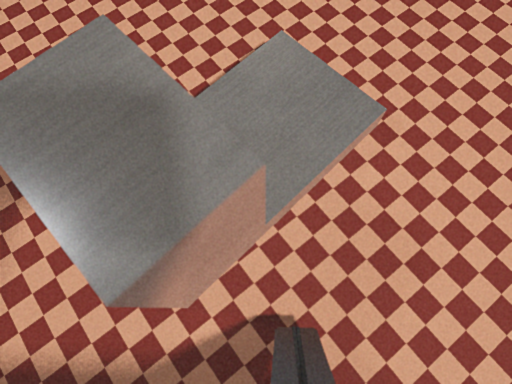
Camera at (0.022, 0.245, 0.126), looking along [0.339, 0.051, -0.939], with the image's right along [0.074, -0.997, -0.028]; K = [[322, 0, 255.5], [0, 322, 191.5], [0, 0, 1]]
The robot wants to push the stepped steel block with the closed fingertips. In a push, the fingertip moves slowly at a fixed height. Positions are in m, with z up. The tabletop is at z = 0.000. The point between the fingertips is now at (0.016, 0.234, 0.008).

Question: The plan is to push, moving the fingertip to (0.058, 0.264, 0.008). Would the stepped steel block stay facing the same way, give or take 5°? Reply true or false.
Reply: true

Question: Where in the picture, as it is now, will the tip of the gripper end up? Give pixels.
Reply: (221, 207)

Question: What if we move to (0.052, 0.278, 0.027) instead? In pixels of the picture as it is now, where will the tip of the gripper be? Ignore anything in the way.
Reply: (168, 205)

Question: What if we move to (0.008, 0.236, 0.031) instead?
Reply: (297, 372)

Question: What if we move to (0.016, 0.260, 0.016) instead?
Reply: (215, 326)

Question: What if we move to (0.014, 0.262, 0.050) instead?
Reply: (184, 347)

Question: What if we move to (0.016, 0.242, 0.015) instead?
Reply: (273, 331)
